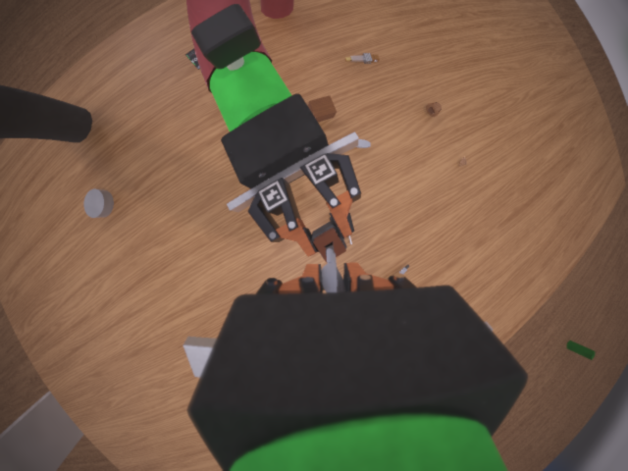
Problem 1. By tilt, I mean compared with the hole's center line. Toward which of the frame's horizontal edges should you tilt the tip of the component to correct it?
Toward the bottom edge
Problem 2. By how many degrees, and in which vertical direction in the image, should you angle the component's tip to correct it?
12.7° down
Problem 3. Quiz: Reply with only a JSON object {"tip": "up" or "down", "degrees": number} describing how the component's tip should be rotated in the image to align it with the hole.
{"tip": "down", "degrees": 12.7}
